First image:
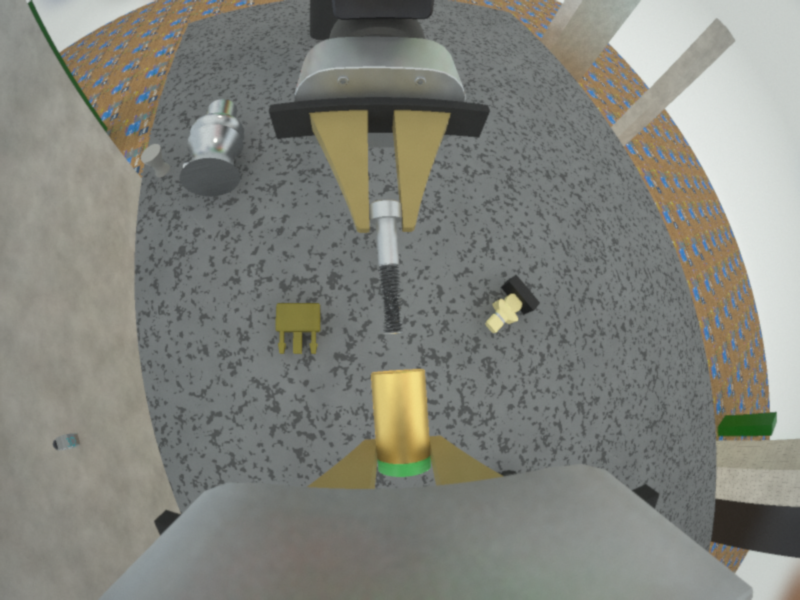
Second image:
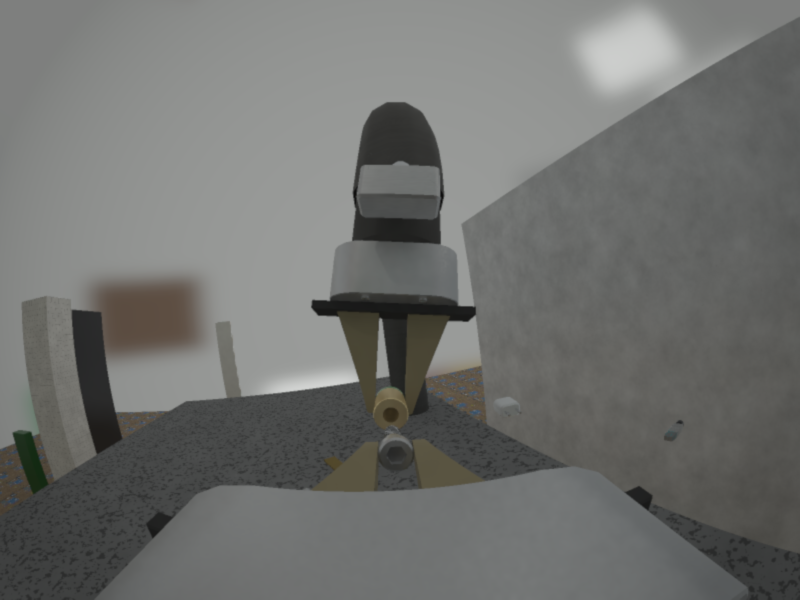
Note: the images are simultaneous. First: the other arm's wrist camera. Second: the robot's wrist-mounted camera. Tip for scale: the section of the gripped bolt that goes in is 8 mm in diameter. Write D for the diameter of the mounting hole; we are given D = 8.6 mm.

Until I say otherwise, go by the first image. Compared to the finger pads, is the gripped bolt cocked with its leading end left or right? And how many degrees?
right, 2 deg
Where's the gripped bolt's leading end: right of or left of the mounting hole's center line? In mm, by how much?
left, 1 mm
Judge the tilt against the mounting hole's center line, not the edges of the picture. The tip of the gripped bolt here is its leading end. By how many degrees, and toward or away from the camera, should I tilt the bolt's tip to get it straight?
9 degrees, toward the camera.
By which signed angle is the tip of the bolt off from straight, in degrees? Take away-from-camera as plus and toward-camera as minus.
+9°
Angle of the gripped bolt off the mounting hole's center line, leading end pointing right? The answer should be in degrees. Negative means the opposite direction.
0
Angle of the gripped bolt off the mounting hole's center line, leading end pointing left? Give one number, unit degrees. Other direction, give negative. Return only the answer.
0
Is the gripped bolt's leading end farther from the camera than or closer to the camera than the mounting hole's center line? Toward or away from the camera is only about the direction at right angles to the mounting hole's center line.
farther
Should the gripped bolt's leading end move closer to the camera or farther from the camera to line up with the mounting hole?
closer
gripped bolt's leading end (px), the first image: (393, 333)
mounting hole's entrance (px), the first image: (397, 371)
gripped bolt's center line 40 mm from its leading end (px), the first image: (386, 225)
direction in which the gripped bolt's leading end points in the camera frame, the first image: [0.07, 1.00, -0.03]
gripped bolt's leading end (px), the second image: (392, 432)
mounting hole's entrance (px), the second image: (390, 414)
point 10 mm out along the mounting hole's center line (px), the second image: (391, 420)
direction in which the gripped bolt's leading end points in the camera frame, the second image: [-0.05, 0.26, 0.96]
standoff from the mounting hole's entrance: 14 mm
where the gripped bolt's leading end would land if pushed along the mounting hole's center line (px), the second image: (391, 424)
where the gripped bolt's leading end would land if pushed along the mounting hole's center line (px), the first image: (396, 370)
